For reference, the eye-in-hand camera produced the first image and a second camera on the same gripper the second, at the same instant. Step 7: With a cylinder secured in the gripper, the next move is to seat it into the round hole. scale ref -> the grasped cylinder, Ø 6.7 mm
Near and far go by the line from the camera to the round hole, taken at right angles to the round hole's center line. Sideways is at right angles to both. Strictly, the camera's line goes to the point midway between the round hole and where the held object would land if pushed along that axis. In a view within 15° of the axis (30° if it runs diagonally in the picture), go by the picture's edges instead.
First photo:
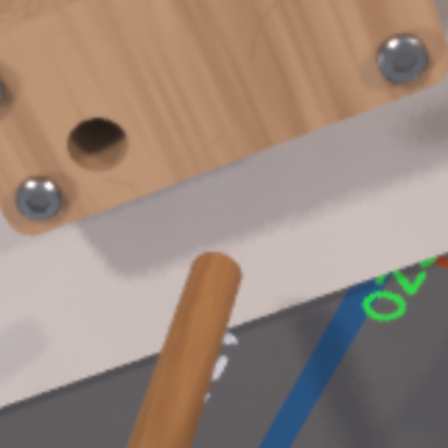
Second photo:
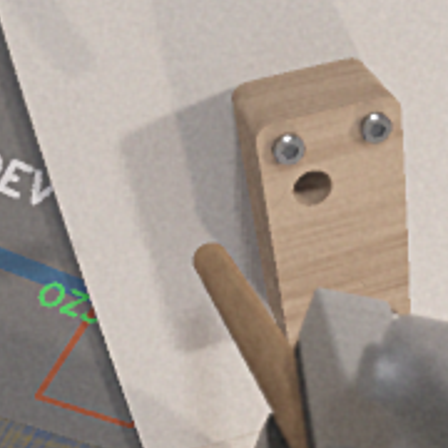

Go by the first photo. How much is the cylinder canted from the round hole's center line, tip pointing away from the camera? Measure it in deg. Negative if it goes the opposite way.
-3

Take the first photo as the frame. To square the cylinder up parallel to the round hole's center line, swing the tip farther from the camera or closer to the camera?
farther

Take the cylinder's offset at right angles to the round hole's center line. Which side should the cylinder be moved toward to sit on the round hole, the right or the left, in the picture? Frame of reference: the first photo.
left

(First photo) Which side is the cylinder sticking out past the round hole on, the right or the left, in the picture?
right

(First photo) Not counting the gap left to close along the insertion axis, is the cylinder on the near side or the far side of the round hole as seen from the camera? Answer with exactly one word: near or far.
far

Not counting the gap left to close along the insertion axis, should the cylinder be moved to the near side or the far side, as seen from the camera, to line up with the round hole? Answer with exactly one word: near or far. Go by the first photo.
near

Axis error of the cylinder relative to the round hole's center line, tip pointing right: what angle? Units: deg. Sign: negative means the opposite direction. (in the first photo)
16

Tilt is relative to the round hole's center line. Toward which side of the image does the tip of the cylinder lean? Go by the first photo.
Right
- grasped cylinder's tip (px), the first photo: [216, 271]
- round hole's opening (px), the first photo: [97, 145]
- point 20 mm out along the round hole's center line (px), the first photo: [97, 231]
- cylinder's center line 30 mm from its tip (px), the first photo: [164, 432]
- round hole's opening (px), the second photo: [312, 188]
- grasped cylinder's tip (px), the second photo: [210, 259]
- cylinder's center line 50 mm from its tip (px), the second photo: [283, 380]
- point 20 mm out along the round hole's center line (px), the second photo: [348, 248]
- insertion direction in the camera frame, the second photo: [-0.22, -0.60, 0.77]
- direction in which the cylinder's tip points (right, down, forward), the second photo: [-0.21, -0.36, 0.91]
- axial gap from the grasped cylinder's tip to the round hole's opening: 0.3 cm
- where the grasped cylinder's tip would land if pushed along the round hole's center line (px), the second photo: [206, 249]
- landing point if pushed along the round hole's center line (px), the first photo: [215, 257]

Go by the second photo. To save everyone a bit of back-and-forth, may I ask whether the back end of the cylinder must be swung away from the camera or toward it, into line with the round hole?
Away
